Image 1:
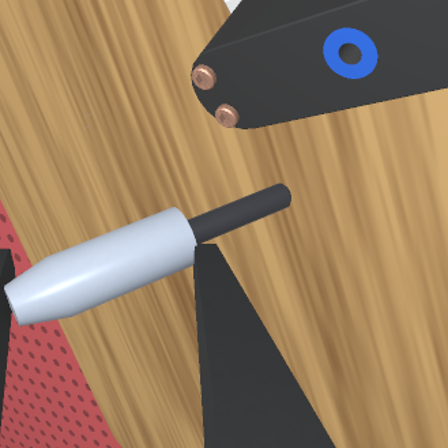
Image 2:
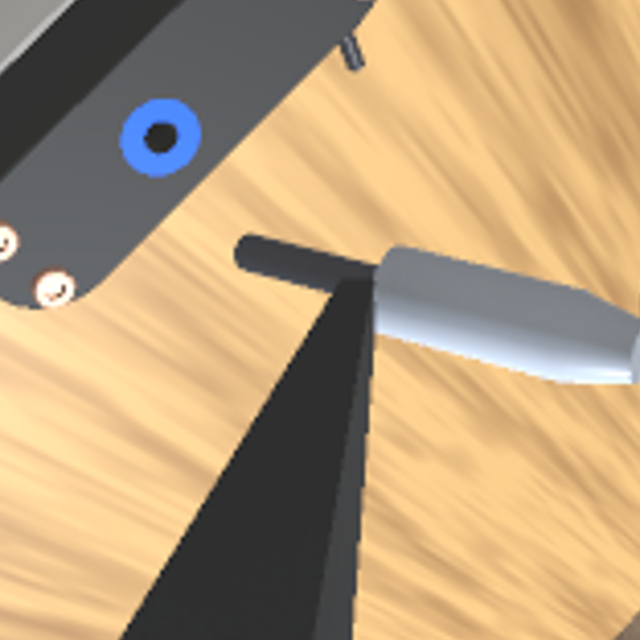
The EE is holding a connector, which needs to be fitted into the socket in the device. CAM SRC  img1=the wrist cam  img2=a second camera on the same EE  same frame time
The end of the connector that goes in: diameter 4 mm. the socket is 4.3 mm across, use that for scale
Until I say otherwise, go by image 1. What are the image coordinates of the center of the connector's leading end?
(286, 193)
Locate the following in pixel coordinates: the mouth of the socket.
(350, 53)
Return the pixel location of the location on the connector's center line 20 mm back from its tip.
(171, 241)
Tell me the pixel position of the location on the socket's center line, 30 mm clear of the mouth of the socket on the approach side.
(281, 166)
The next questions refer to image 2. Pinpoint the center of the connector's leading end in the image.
(241, 250)
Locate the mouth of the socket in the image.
(161, 137)
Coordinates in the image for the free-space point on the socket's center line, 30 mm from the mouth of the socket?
(251, 231)
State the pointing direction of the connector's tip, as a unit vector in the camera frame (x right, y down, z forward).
[-0.90, -0.21, 0.38]
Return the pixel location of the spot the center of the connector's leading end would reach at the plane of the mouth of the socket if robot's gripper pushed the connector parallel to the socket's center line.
(138, 138)
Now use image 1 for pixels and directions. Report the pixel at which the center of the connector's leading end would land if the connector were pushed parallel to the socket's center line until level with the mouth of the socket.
(364, 61)
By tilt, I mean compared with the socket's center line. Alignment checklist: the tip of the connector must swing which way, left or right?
left
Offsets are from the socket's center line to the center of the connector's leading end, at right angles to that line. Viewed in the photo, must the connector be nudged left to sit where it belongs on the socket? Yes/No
Yes
